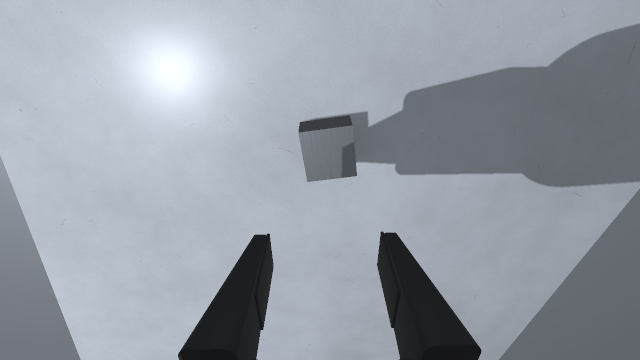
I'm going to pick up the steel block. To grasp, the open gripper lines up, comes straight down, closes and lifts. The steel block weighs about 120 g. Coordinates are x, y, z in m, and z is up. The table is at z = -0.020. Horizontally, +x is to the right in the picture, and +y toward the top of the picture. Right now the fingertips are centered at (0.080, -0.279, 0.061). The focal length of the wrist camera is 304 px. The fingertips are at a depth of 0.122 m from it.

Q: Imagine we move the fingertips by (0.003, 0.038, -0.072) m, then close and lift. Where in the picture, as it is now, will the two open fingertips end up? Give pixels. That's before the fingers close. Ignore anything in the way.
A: (289, 104) and (368, 103)

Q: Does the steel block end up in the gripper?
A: No.

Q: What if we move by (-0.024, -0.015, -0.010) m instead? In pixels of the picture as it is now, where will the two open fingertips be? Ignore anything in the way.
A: (223, 258) and (318, 257)

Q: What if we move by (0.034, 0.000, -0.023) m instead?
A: (350, 215) and (442, 213)

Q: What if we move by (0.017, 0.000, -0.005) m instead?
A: (315, 241) and (417, 240)

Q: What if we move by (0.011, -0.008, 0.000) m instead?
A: (300, 263) and (404, 262)

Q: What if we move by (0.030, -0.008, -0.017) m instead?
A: (342, 236) and (435, 235)

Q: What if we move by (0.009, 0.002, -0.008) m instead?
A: (295, 233) and (397, 231)

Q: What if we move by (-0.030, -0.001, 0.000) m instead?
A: (198, 252) and (305, 251)

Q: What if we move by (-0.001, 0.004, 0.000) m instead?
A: (268, 241) and (377, 240)
